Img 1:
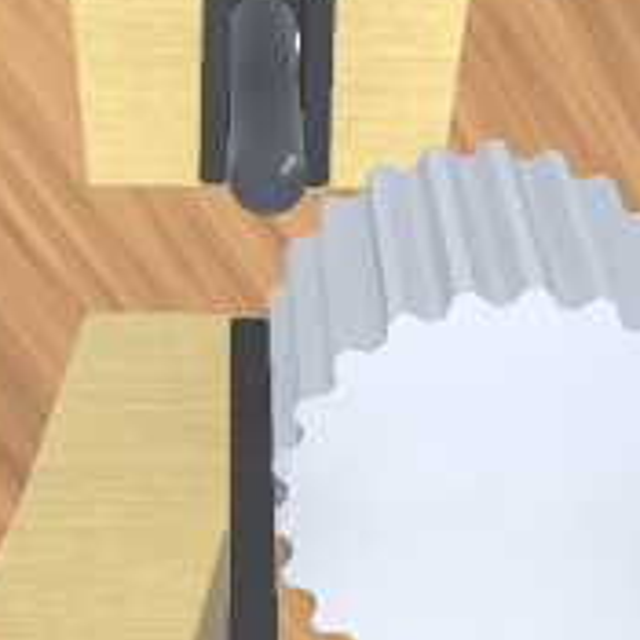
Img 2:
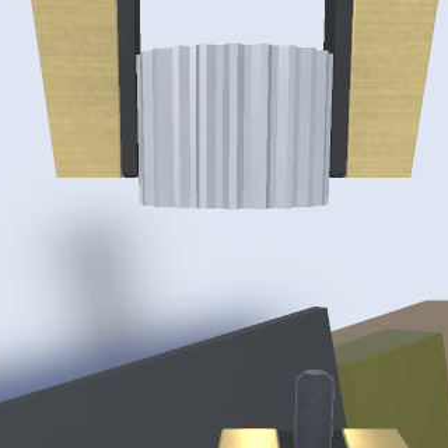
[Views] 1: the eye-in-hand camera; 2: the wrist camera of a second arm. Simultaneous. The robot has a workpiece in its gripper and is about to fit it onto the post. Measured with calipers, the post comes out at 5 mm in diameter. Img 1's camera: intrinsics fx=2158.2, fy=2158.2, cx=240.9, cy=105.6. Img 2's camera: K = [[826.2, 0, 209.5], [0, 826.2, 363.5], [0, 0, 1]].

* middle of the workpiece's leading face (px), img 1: [473, 333]
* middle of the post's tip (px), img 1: [268, 188]
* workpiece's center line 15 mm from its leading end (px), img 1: [505, 479]
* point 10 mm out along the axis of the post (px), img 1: [270, 256]
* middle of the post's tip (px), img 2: [315, 372]
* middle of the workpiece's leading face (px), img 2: [233, 203]
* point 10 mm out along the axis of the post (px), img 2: [317, 297]
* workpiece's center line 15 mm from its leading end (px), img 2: [234, 76]
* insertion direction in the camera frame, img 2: [0.00, 0.97, 0.24]
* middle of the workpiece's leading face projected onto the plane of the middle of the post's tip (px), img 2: [232, 374]
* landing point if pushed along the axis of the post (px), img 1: [438, 171]
